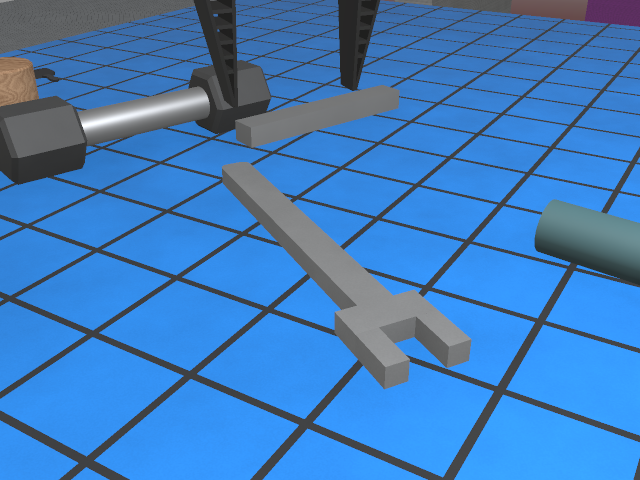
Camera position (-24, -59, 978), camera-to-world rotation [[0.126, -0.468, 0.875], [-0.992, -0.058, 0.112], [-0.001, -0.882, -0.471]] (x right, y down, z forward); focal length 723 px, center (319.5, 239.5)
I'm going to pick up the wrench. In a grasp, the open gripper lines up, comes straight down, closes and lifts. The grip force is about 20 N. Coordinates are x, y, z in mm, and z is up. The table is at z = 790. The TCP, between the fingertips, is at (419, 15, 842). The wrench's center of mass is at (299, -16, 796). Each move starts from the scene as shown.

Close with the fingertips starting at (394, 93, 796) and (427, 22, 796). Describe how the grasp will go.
The fingers miss it, and close on air.

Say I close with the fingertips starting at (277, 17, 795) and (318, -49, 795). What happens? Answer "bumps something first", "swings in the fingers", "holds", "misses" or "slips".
holds

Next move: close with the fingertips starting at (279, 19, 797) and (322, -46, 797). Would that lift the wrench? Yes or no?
Yes
